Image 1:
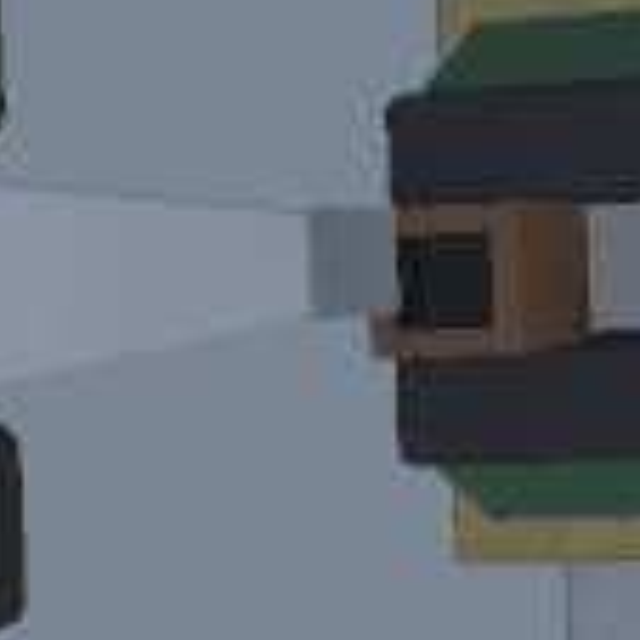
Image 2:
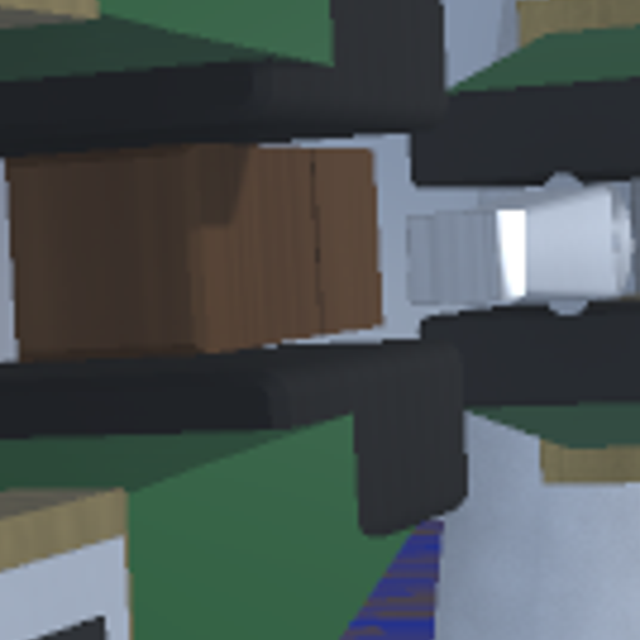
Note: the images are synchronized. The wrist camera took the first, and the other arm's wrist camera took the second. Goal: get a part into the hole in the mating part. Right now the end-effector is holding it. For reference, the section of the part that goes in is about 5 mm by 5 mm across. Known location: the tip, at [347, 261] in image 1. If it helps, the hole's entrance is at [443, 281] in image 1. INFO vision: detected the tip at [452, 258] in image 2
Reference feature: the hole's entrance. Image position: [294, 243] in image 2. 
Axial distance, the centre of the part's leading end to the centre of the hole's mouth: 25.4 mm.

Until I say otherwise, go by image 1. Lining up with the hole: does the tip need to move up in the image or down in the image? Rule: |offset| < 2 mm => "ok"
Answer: ok
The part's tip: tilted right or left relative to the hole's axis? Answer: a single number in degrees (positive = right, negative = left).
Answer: 7
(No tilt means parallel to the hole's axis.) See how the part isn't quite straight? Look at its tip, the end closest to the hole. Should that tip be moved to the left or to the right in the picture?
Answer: Left
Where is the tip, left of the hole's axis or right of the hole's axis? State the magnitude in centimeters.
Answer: 0.0 cm
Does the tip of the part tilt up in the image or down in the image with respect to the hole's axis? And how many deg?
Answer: 0°
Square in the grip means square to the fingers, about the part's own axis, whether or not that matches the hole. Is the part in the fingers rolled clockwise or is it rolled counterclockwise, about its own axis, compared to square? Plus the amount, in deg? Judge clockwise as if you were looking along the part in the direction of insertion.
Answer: 0°
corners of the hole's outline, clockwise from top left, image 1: [392, 235], [490, 230], [493, 327], [396, 331]
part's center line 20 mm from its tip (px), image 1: [191, 270]
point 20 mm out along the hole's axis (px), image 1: [363, 288]
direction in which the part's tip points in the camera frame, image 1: [0.53, -0.09, 0.84]
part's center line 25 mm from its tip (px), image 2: [512, 251]
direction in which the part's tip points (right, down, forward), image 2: [-0.31, 0.06, -0.95]
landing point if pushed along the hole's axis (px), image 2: [306, 271]
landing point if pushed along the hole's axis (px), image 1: [451, 256]
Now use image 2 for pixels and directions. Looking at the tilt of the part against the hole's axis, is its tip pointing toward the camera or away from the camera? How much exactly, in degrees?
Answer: 7° toward
